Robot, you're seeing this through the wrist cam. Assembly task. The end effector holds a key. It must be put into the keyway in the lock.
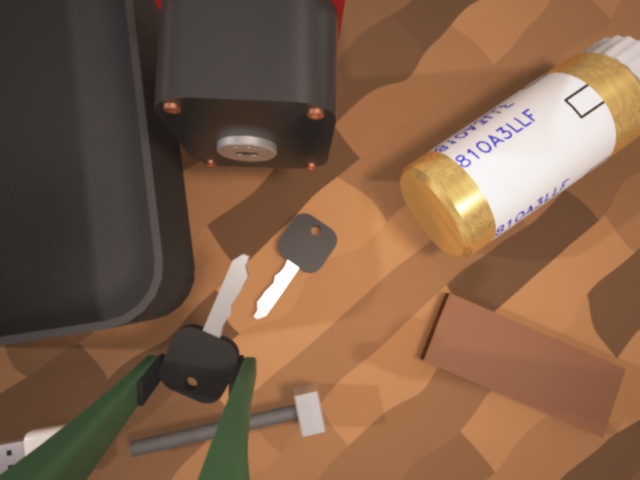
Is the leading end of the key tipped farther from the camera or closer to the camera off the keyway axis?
Closer
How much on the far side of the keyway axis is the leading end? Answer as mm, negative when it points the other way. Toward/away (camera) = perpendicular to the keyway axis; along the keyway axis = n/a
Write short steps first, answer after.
Leading end at [246, 255], keyway at [246, 153]
Gap along the axis ≈ 31.0 mm
Pushed straight in, it lands at [250, 153]
Its miss has a component of 0.7 px closer to the camera
Scale that way ≈ 0.96 px/mm
Offset = 0.7 / 0.96 = 0.7 mm
Answer: -0.7
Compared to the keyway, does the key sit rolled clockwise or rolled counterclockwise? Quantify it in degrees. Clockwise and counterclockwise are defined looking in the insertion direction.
Counterclockwise, 2°
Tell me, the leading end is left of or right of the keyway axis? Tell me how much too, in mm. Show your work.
Leading end at [246, 255], keyway at [246, 153]
Gap along the axis ≈ 31.0 mm
Pushed straight in, it lands at [250, 153]
Its miss has a component of 3.7 px right
Scale that way ≈ 3.33 px/mm
Offset = 3.7 / 3.33 = 1.1 mm
Answer: Right, 1.1 mm
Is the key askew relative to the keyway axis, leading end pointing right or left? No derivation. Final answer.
Right
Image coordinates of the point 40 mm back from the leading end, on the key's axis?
[195, 374]
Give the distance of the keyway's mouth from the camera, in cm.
14.3 cm
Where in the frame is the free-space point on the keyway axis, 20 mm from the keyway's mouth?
[244, 218]
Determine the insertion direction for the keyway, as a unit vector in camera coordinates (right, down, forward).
[0.02, -0.99, 0.11]
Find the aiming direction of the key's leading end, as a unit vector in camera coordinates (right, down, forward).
[0.41, -0.91, -0.09]
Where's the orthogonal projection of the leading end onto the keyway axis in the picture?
[242, 255]
